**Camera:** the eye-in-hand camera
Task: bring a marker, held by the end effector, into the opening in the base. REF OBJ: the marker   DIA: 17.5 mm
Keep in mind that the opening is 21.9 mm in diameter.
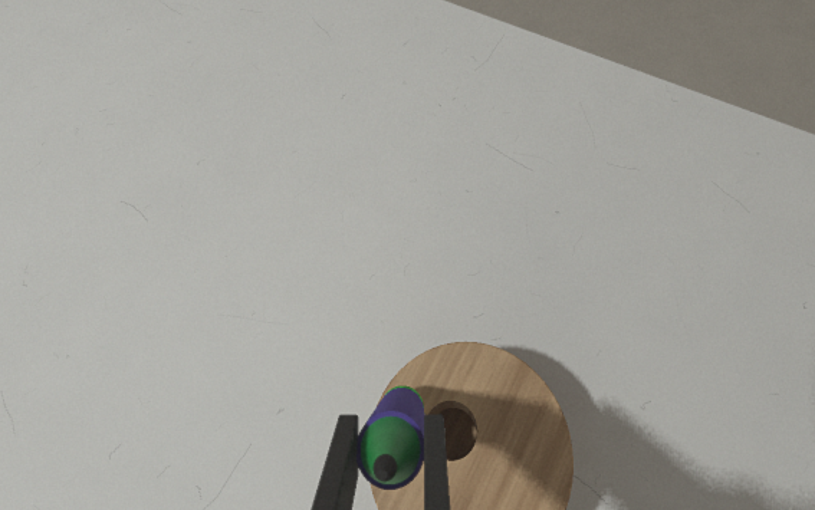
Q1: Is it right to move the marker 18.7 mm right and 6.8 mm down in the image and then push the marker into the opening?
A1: Not yet. Tilt the marker's rear end 4° left and 10° up in the image, pivoting on its leading end. Then make that move, and slide it straight in.
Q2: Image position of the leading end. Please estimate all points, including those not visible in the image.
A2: (402, 409)
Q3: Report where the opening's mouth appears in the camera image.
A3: (450, 430)
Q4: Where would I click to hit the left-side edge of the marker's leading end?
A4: (382, 409)
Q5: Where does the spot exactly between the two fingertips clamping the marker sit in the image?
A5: (391, 444)
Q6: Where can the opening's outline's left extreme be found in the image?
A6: (424, 430)
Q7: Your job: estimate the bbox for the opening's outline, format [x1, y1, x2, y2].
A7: [424, 400, 477, 460]
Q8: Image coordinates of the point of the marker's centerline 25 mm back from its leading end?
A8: (399, 418)
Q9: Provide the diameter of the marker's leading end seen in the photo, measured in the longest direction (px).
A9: 43
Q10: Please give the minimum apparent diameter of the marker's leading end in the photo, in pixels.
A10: 39
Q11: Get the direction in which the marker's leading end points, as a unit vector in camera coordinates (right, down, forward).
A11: [0.00, 0.35, 0.94]
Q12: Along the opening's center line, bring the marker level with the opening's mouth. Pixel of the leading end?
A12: (405, 411)
